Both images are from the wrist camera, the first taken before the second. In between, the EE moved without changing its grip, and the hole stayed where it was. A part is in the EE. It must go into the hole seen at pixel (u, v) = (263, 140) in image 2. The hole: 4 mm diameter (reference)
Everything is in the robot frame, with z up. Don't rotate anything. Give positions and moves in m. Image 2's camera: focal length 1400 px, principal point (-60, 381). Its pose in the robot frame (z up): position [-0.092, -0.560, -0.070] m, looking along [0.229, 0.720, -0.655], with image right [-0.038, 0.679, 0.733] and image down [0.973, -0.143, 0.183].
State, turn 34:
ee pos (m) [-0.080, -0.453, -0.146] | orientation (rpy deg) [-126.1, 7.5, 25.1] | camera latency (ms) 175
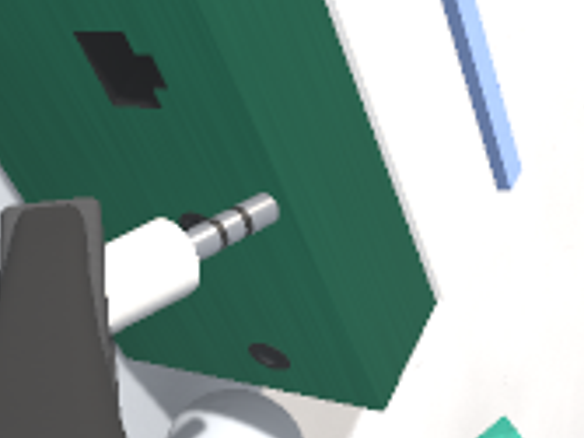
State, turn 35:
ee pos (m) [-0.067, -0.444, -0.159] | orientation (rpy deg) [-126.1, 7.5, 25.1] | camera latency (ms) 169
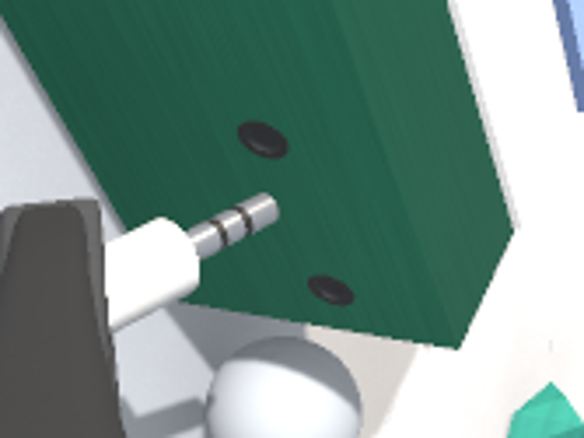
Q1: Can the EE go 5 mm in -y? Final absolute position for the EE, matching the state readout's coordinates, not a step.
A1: [-0.067, -0.449, -0.159]

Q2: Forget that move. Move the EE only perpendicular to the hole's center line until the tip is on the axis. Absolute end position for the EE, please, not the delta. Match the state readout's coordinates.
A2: [-0.067, -0.444, -0.164]
